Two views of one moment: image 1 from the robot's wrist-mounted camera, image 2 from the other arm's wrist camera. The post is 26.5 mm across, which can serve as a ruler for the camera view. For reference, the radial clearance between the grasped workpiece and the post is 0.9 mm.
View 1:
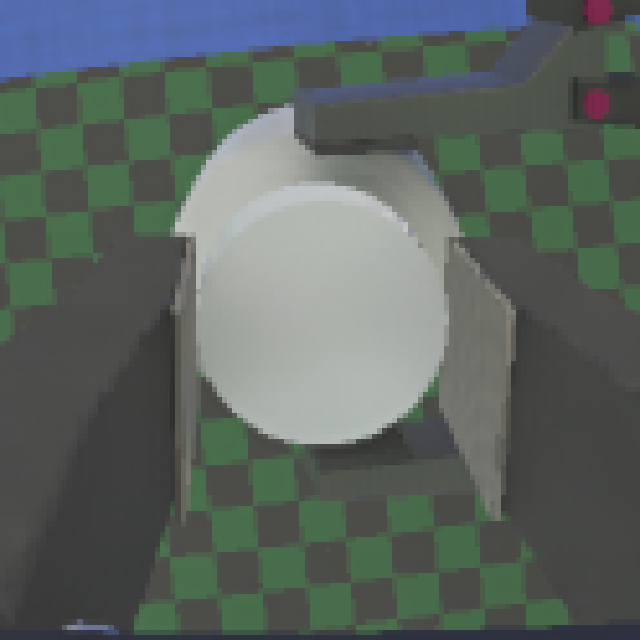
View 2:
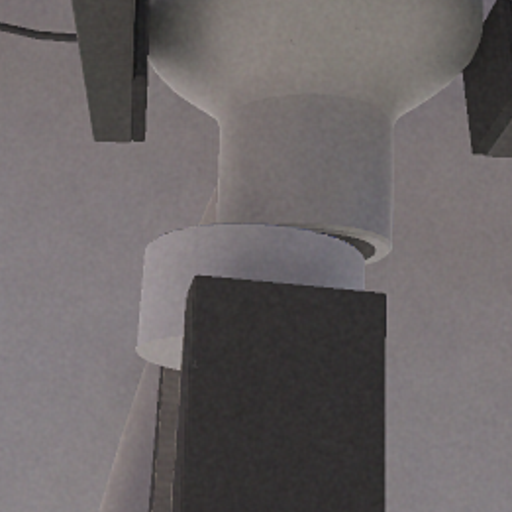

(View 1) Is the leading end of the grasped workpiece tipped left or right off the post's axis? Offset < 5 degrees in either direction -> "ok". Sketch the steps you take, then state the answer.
Leading end at (315, 297)
10 mm back along its center line: (320, 315)
If it were straight, that would be at (316, 317)
The difference has a component of 4.1 px right
At about 7.43 px/mm, that's 4.1 / 7.43 = 0.6 mm
Its back end leans asin(0.6 / 10) = 3° that way, so its leading end points left
So: ok
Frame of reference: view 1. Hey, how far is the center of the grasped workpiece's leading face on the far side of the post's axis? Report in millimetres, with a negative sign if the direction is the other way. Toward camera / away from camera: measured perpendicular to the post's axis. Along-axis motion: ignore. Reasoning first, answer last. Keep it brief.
View 1: leading end at (315, 297), post at (318, 343)
View 2: leading end at (253, 259), post at (302, 251)
Let g be the gap along the axis, d the offset away from view 1's camera, and s the offset to the right in view 1
s ≈ -0.2 mm
In view 1 it looks -6.5 mm out along the axis: 0.31 g + 0.95 d = -6.5
In view 2 it looks 1.3 mm out along the axis: 0.97 g + 0.05 d - 0.25 s = 1.3
Solving: g = 1.7 mm, d = -7.4 mm
So: -7.4
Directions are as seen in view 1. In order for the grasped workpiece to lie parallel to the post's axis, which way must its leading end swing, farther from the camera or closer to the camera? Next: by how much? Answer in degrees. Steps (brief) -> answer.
Leading end at (315, 297)
10 mm back along its center line: (320, 315)
If it were straight, that would be at (316, 317)
The difference has a component of 2.1 px closer to the camera
At about 7.11 px/mm, that's 2.1 / 7.11 = 0.3 mm
Its back end leans asin(0.3 / 10) = 2° that way, so its leading end points farther from the camera
So: closer, 2 degrees
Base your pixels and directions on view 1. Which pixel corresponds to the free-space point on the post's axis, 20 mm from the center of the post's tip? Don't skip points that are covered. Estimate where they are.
(319, 391)
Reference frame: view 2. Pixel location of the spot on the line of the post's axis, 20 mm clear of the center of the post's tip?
(299, 382)
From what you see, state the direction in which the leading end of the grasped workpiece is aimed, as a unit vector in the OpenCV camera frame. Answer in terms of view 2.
[0.08, -0.97, 0.23]
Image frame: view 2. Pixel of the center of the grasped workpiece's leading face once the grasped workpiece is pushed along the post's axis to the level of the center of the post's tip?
(254, 248)
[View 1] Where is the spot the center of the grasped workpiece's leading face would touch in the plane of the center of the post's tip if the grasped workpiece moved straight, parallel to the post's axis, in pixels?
(315, 294)
